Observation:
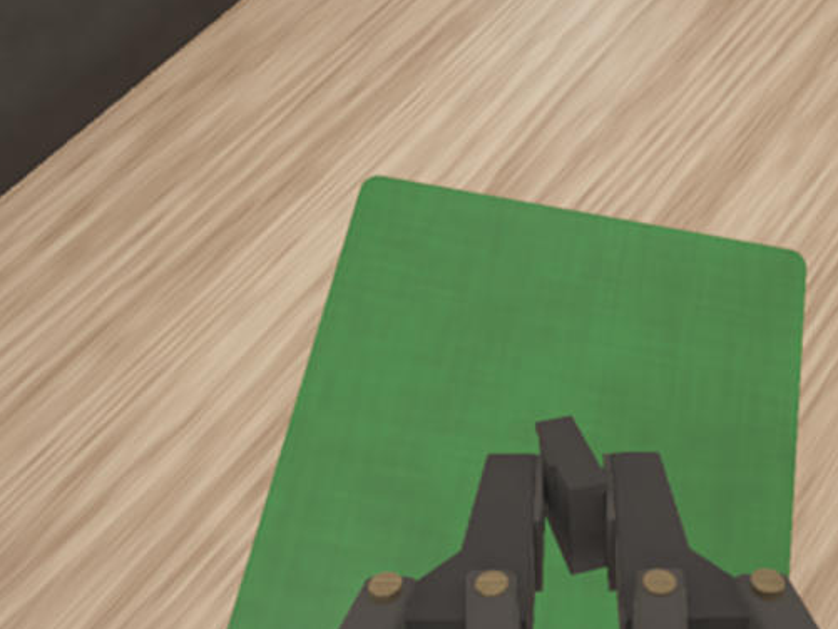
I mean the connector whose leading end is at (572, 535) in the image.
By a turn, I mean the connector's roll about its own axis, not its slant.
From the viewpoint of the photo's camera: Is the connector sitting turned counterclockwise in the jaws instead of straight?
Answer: yes
